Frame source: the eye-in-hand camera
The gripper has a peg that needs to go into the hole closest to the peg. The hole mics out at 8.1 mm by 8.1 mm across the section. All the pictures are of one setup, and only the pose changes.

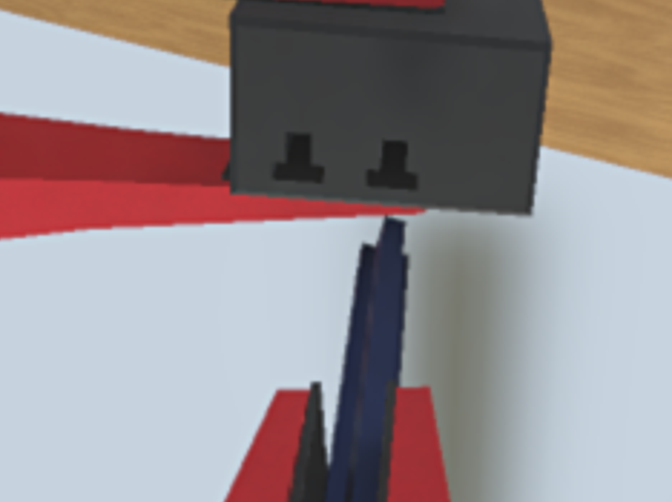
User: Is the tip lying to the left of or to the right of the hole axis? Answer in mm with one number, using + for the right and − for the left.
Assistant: 0.4
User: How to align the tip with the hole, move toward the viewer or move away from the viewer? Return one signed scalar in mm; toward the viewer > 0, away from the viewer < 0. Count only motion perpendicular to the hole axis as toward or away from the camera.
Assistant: 3.7
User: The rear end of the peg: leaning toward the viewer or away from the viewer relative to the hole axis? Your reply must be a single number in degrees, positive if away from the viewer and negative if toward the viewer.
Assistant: 2
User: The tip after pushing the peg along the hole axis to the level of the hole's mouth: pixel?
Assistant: x=393, y=186
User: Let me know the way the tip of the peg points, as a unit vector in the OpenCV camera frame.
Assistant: [-0.03, -0.51, 0.86]

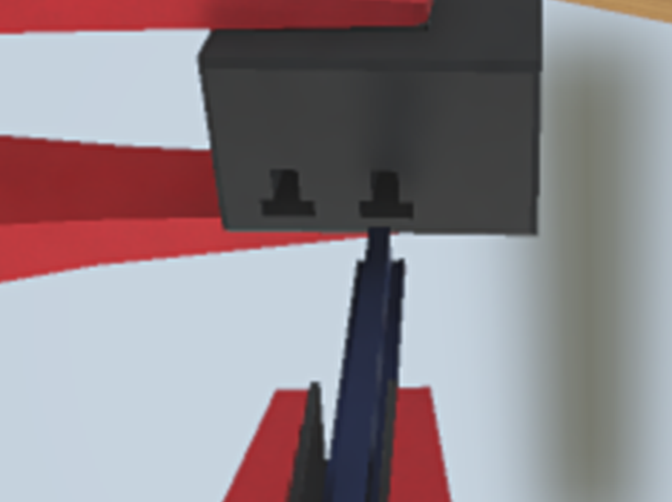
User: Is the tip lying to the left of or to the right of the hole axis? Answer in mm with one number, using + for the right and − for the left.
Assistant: 0.8
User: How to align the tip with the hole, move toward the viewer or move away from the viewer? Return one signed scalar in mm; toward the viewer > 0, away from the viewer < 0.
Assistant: 4.0
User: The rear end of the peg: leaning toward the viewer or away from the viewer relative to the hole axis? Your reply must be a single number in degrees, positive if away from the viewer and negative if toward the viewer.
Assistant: -8
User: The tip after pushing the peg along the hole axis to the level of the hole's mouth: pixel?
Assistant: x=386, y=218
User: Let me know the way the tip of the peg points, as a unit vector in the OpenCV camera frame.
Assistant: [-0.04, -0.48, 0.88]

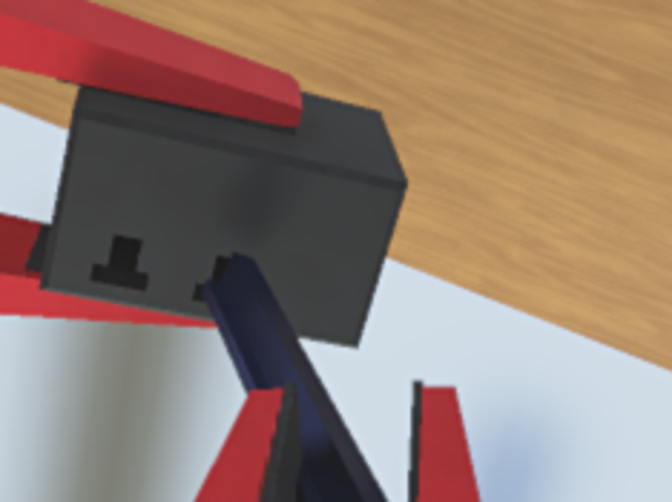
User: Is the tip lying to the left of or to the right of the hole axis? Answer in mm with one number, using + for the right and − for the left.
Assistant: 1.3
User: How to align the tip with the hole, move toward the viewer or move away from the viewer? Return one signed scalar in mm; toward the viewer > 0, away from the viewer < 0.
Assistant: -4.1
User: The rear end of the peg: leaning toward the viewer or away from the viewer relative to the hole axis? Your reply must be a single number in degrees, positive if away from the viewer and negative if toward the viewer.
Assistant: -2
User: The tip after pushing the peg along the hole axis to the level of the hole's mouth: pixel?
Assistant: x=232, y=256
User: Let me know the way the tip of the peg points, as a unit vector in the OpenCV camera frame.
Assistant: [-0.37, -0.40, 0.84]
